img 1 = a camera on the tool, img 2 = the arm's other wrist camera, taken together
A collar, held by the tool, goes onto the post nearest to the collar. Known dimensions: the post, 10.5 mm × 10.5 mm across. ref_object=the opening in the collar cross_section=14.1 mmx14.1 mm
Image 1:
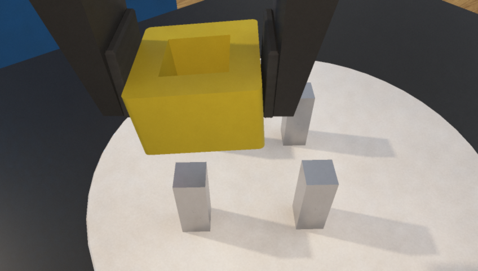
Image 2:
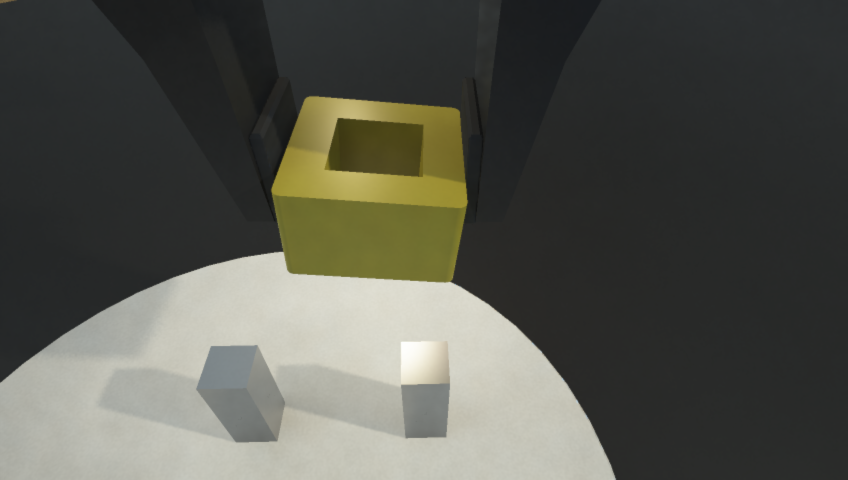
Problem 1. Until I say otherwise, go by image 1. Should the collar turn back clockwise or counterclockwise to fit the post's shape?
counterclockwise

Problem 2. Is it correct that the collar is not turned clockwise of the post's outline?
No

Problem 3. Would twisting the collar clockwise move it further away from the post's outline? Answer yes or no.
Yes

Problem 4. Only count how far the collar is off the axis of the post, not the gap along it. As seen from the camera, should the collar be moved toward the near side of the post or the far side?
far

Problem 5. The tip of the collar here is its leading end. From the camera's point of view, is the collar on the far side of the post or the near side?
The near side

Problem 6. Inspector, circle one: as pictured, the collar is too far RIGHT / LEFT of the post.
Right

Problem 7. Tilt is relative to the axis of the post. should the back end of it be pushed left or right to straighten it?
right
